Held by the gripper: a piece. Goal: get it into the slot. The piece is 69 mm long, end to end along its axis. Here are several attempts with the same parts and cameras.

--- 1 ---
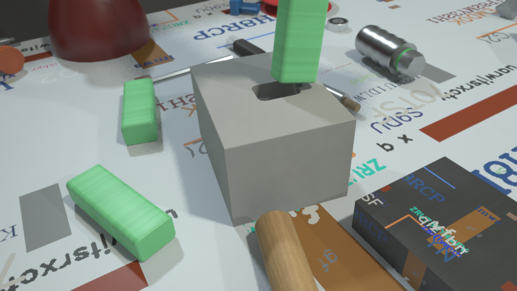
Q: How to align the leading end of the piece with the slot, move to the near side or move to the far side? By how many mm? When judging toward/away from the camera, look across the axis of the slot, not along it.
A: Near side, 2.8 mm
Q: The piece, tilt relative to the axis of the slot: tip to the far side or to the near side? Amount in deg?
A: Near side, 12.4°
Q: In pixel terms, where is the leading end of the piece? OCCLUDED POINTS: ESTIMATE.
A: x=292, y=79
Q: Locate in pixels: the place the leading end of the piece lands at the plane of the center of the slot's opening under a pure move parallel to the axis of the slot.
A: x=292, y=87
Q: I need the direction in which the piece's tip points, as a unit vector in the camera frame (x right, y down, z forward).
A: [-0.09, 0.90, 0.42]
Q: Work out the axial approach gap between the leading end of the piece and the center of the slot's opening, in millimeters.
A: 5.1 mm

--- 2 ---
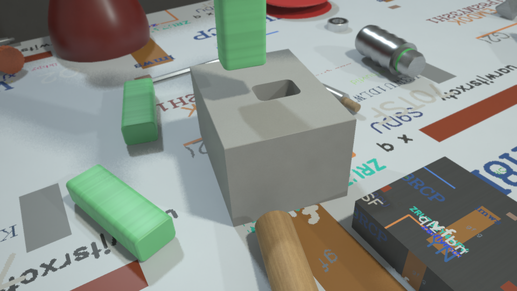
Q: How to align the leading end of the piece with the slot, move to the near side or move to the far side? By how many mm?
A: Far side, 3.5 mm
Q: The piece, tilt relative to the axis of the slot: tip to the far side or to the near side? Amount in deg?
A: Far side, 0.7°
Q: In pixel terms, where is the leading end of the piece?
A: x=242, y=61
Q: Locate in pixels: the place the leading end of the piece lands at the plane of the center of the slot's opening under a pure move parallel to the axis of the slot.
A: x=244, y=94
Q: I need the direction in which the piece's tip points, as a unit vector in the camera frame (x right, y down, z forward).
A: [0.02, 0.79, 0.61]
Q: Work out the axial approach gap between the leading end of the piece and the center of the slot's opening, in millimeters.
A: 20.0 mm

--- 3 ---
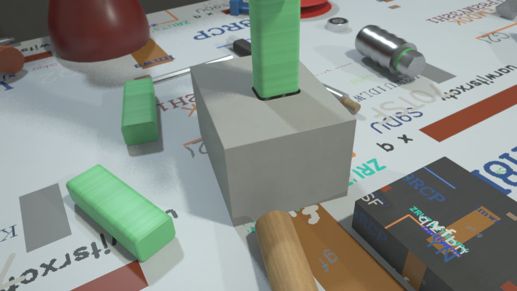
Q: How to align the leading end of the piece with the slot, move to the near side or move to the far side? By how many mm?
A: Far side, 0.1 mm
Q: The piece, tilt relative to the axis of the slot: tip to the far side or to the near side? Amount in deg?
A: Far side, 0.2°
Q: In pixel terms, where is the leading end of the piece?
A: x=275, y=88
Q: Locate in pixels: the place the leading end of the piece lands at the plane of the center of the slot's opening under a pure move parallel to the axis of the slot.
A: x=275, y=89
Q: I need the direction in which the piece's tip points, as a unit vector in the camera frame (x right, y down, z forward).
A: [0.05, 0.80, 0.60]
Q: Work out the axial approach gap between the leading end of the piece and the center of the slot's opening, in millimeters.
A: 0.6 mm

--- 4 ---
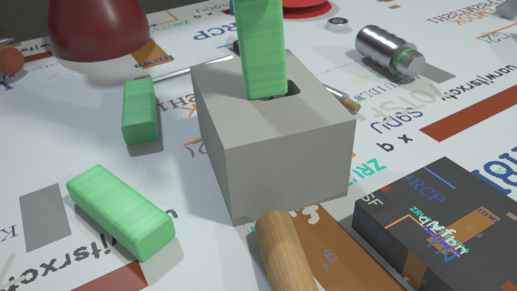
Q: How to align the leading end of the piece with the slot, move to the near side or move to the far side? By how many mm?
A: Far side, 2.1 mm
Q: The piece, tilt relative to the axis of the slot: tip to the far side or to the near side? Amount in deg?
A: Near side, 0.7°
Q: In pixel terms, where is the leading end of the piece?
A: x=265, y=90
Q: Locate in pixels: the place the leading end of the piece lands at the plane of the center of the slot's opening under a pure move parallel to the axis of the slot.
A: x=265, y=91
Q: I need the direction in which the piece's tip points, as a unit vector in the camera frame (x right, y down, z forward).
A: [0.10, 0.80, 0.59]
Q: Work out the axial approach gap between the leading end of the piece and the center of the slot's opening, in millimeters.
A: 0.9 mm

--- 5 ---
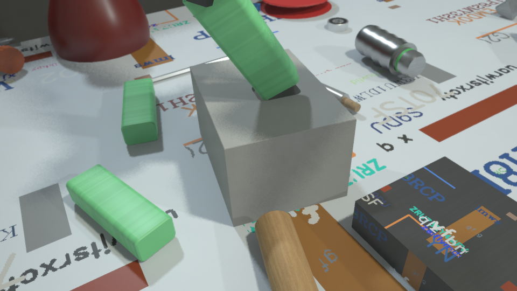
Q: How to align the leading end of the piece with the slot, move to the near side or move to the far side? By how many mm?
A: Far side, 4.6 mm
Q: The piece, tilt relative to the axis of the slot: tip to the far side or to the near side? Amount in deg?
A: Far side, 11.7°
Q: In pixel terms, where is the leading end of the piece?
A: x=280, y=83
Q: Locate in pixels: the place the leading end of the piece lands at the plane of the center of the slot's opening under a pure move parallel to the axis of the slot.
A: x=280, y=93
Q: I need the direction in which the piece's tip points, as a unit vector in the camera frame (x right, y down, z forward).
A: [0.53, 0.57, 0.63]
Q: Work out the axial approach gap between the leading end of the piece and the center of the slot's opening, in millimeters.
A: 6.3 mm

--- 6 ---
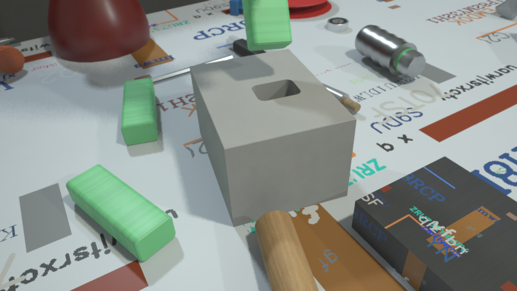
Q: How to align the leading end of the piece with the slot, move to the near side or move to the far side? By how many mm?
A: Near side, 13.6 mm
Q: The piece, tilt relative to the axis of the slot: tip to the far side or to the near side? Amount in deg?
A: Near side, 34.2°
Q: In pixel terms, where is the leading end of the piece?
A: x=270, y=47
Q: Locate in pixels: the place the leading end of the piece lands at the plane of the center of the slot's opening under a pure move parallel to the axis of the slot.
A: x=270, y=78
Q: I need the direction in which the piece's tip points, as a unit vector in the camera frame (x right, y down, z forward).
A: [0.12, 0.99, 0.04]
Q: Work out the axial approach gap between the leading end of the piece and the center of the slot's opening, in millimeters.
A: 20.1 mm

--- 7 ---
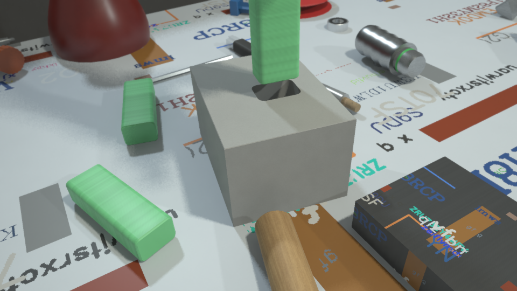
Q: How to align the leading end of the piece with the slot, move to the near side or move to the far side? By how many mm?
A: 0.0 mm
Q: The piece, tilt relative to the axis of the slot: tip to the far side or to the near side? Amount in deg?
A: 0.0°
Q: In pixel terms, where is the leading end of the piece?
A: x=275, y=75
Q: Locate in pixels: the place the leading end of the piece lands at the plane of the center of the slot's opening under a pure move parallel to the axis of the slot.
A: x=275, y=89
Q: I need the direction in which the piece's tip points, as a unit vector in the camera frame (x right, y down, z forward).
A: [0.05, 0.80, 0.60]
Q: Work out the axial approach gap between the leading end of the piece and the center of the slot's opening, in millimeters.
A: 9.1 mm

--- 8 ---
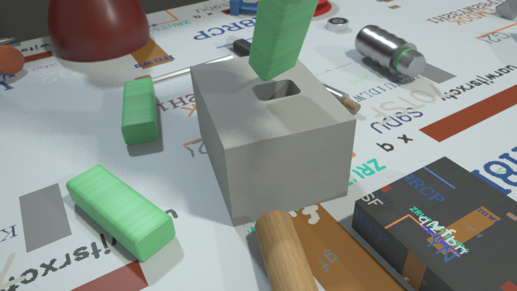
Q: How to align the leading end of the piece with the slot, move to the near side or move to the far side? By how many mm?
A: Near side, 0.4 mm
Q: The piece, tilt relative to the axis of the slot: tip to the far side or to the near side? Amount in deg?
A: Far side, 29.1°
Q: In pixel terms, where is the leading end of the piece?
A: x=271, y=63
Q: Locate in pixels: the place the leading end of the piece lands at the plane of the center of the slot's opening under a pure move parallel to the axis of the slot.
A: x=272, y=89
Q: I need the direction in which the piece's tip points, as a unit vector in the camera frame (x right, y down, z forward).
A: [-0.12, 0.41, 0.91]
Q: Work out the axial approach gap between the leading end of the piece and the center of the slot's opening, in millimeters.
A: 16.1 mm
